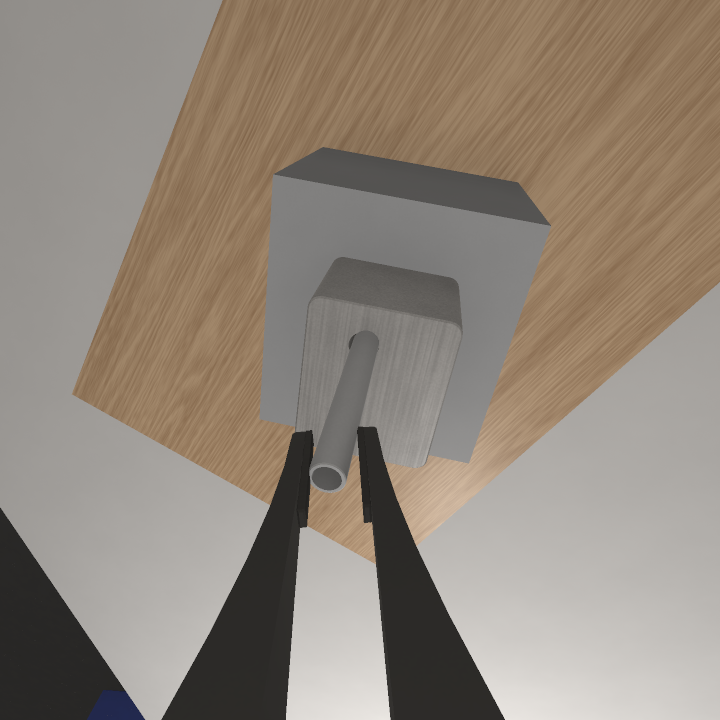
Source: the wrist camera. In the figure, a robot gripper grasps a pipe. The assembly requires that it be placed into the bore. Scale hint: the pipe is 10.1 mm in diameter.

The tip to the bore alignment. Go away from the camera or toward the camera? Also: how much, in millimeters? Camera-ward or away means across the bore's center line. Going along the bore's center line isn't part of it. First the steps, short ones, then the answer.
Tip at (366, 342), bore at (363, 346)
Gap along the axis ≈ 0.1 mm
Pushed straight in, it lands at (366, 342)
Its miss has a component of 4.8 px toward the camera
Scale that way ≈ 2.27 px/mm
Offset = 4.8 / 2.27 = 2.1 mm
=> Away, 2.1 mm
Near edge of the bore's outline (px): (367, 333)
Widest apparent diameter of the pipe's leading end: 26 px
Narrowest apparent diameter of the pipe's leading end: 23 px
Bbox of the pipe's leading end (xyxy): [353, 330, 379, 353]
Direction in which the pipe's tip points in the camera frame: [0.14, -0.49, 0.86]
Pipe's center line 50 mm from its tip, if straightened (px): (344, 418)
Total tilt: 0°
